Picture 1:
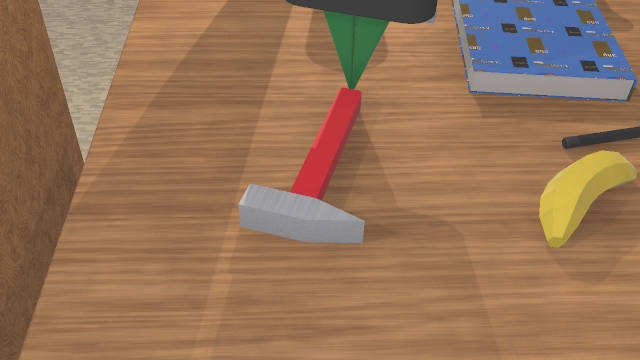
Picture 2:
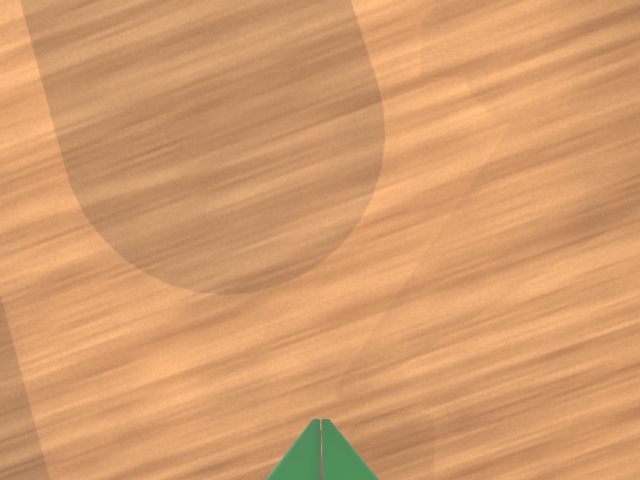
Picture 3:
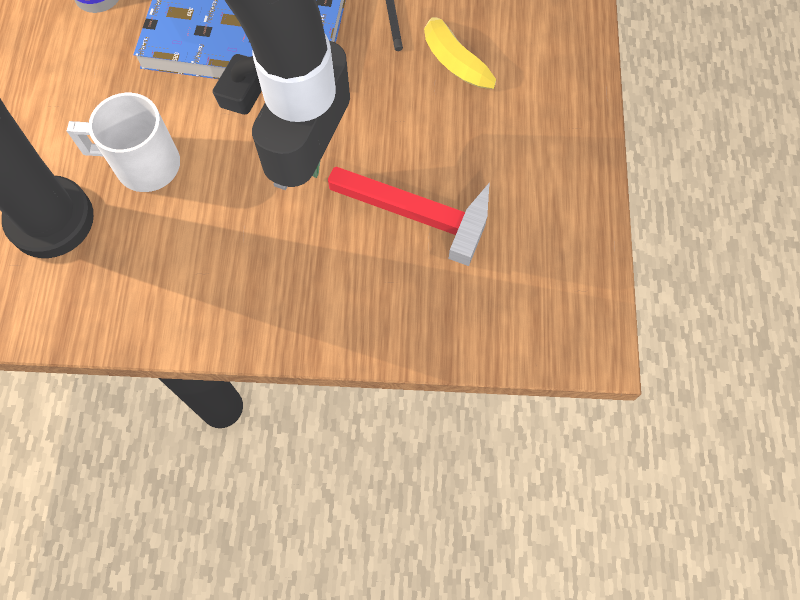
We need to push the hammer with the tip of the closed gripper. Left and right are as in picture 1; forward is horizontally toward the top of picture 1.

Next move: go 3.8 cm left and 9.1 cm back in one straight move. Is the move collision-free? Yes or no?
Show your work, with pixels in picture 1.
Path of the gripper's tip: (351, 88) to (309, 150)
Height above the table: 0.6 cm to 0.6 cm
After 1.5 cm, a finger hits the hammer at (347, 88).
Answer: No
